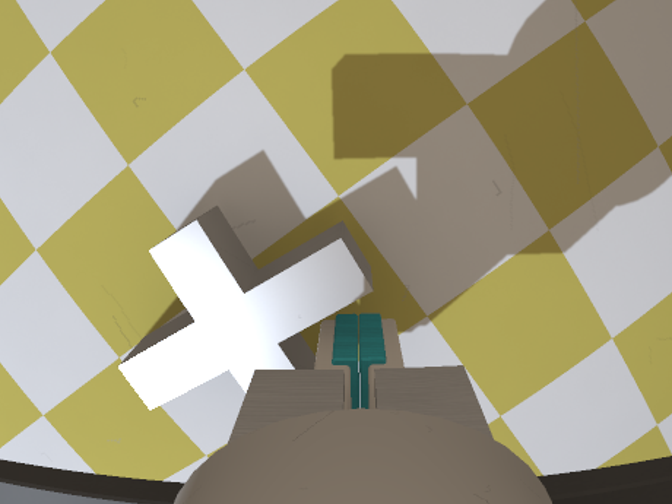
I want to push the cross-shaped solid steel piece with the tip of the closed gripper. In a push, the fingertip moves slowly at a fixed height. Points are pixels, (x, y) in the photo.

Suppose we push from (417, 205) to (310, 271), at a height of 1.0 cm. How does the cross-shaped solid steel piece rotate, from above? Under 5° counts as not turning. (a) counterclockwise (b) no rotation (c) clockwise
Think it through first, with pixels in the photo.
In the photo, it goes mostly left.
The center of mass is at (243, 317).
The push's line passes through the center of mass.
Pushing left, through the center of mass, slides it with almost no turn.
Answer: b
